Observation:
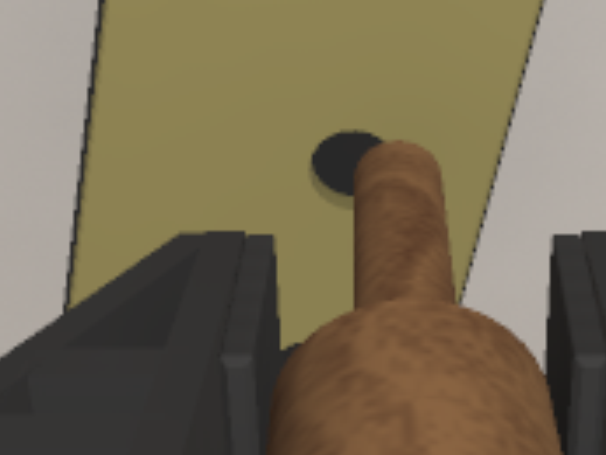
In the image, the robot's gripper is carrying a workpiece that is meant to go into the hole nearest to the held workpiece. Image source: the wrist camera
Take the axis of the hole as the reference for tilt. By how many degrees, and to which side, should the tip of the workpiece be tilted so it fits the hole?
2° to the right
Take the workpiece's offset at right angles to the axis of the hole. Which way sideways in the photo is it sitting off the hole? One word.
right
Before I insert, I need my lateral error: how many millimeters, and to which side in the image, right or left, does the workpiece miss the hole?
3.9 mm, right
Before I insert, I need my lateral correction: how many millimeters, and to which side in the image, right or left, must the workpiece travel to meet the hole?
3.9 mm, left
